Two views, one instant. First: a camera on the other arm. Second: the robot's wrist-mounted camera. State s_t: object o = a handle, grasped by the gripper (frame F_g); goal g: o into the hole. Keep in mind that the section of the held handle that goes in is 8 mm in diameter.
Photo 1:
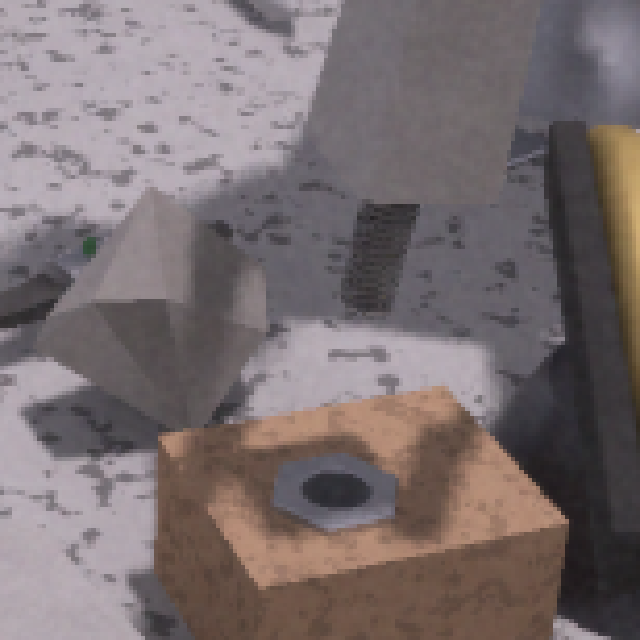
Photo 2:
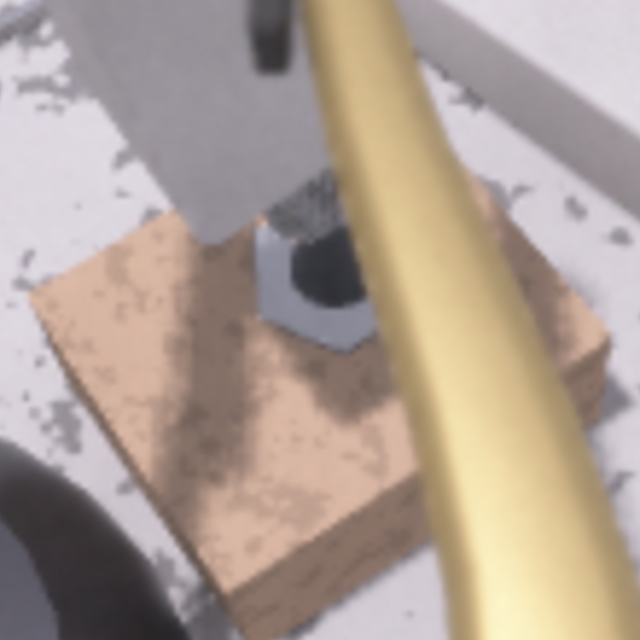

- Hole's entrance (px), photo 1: (336, 488)
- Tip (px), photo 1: (364, 302)
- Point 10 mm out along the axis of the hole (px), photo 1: (341, 426)
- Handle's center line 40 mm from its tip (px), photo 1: (435, 30)
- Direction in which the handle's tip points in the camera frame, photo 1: [-0.20, 0.87, 0.45]
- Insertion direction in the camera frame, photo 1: [-0.05, 0.89, 0.45]
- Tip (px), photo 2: (306, 203)
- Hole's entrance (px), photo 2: (336, 264)
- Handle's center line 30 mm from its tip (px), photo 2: (214, 27)
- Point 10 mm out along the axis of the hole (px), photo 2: (329, 219)
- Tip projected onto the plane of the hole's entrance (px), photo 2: (327, 323)
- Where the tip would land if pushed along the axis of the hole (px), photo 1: (350, 463)
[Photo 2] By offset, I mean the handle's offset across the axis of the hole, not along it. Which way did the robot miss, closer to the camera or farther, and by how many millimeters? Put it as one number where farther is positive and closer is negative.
-6.5 mm
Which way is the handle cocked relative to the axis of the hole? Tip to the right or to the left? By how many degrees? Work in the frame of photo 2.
Right, 9 deg
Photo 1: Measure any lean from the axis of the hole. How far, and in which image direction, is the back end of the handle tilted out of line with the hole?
9° to the right
